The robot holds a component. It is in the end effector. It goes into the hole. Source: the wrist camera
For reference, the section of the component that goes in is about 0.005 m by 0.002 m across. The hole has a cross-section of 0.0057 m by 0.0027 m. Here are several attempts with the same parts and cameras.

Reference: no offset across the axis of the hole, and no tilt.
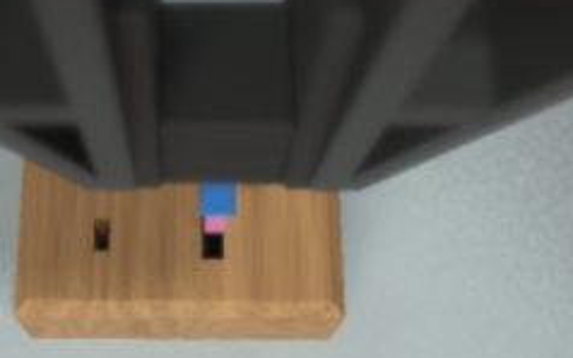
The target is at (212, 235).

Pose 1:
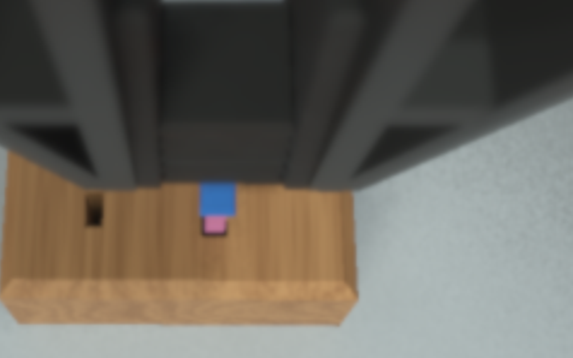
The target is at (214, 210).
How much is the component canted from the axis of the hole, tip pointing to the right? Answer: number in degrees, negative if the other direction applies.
0
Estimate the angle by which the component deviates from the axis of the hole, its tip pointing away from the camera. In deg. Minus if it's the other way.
0
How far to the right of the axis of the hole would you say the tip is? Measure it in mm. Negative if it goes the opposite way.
0.0
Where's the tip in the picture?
(214, 209)
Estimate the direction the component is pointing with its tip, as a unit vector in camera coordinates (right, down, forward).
[0.01, 0.34, 0.94]

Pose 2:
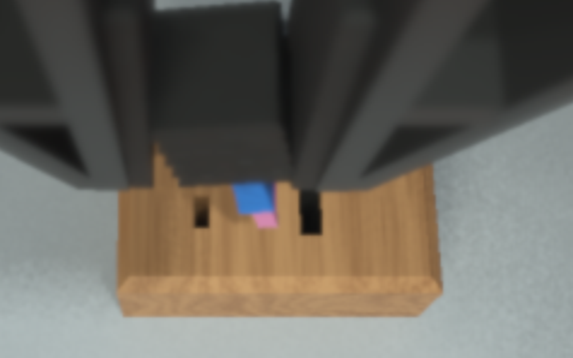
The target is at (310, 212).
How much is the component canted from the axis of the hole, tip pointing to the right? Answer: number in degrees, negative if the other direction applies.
+9
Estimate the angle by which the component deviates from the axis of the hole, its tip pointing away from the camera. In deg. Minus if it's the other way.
+4
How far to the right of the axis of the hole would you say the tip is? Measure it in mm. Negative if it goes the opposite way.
-4.7
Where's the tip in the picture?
(268, 205)
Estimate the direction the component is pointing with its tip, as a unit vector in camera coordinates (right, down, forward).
[0.19, 0.31, 0.93]
